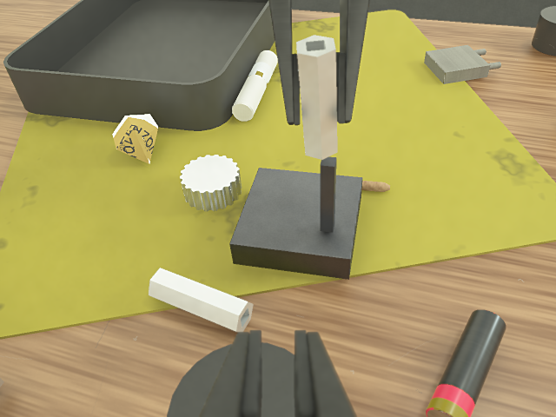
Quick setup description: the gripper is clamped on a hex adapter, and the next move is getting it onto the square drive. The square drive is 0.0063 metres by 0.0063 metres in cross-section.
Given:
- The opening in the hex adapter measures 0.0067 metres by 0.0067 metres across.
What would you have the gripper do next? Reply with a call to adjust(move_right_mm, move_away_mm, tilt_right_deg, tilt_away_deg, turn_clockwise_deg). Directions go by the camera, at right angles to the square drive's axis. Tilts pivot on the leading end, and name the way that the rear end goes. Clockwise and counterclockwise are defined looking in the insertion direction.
adjust(3.3, -0.7, 2, 3, 13)
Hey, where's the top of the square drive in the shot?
(328, 161)
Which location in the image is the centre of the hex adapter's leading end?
(320, 148)
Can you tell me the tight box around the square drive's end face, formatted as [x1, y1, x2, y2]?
[319, 156, 336, 166]
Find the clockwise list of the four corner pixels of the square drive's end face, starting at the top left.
(322, 156), (336, 157), (334, 166), (319, 165)
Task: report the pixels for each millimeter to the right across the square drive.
2.4
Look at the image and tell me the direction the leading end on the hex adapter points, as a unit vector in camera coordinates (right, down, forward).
[0.10, 0.68, 0.72]
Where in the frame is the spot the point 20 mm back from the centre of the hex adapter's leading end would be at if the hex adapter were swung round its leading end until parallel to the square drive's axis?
(320, 107)
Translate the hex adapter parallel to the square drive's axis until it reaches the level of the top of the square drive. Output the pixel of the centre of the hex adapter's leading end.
(320, 160)
